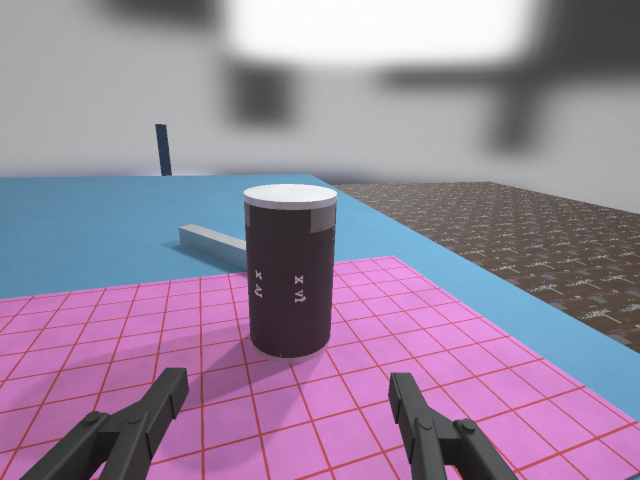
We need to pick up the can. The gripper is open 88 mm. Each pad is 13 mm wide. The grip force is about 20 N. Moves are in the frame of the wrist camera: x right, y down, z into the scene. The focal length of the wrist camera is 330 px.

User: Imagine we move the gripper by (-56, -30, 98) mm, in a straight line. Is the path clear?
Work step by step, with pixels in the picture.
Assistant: Path of the gripper's tip: (289, 381) to (225, 283)
Height above the table: 61 mm to 56 mm
After 98 mm, a finger hits the can at (296, 287).
Answer: No.
